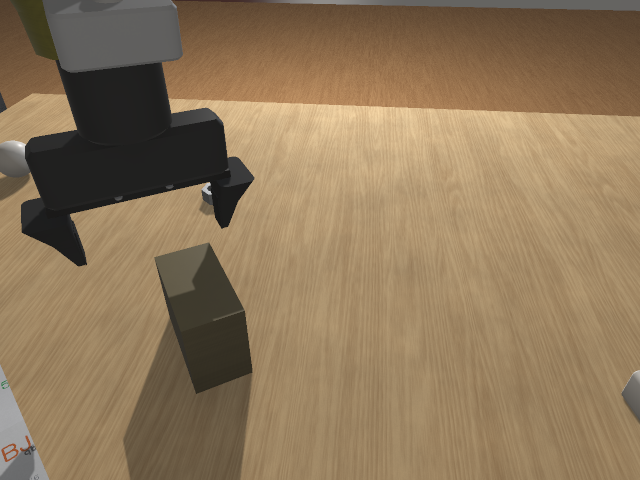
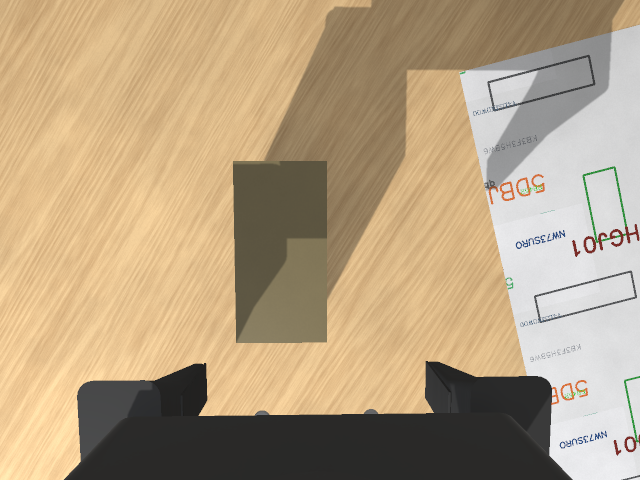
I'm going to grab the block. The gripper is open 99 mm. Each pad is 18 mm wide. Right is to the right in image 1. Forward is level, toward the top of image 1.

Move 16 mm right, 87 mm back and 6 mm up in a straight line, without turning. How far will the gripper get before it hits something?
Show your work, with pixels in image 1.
Path of the gripper's tip: (155, 240) to (140, 317)
Height above the table: 66 mm to 72 mm
Nothing is in the way.
Answer: All the way
